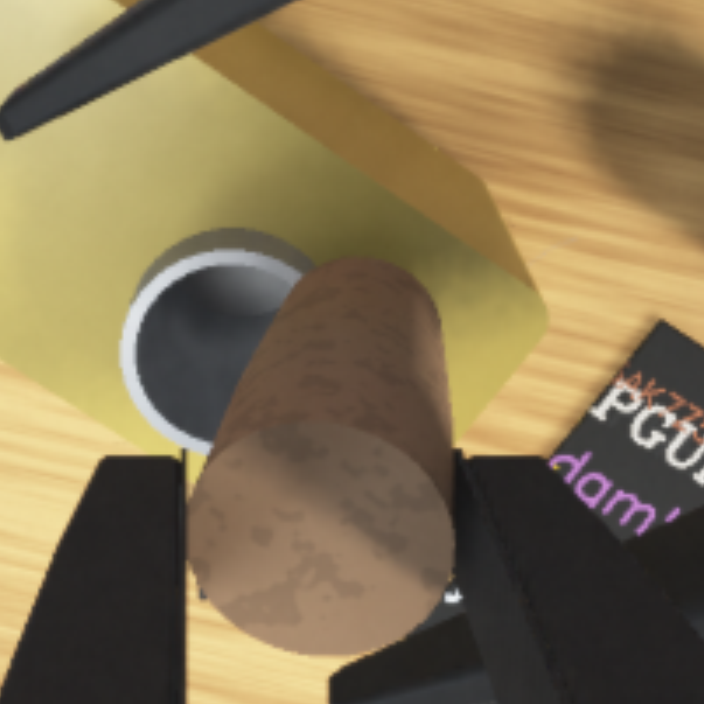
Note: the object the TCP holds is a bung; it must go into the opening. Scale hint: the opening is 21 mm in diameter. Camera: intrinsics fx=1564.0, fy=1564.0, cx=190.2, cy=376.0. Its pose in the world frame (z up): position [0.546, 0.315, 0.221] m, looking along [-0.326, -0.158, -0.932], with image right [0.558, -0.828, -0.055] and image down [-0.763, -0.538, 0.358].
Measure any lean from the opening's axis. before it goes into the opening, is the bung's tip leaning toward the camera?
yes
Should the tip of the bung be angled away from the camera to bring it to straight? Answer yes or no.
yes
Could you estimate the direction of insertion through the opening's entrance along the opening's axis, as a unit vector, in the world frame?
[0.00, 0.00, -1.00]
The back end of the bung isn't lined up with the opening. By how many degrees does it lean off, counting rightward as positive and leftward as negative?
-7.0°
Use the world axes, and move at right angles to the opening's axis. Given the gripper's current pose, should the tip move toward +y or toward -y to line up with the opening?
+y
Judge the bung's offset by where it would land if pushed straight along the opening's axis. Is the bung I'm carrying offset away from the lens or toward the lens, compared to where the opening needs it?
It's offset toward the lens.
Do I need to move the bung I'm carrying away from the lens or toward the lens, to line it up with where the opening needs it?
I need to move it away from the lens.
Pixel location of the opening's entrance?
(230,356)
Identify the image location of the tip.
(359,333)
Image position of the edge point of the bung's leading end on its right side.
(441,335)
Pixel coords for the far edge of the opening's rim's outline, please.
(234,445)
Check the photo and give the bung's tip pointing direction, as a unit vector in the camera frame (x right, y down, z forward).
[0.17, -0.41, 0.89]
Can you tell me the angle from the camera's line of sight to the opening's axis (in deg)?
20.4
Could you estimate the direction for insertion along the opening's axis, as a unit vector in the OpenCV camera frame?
[0.06, -0.36, 0.93]
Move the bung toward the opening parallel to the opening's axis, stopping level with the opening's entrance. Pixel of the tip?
(358,328)
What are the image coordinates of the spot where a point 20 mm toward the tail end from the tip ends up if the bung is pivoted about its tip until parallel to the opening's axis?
(368,403)
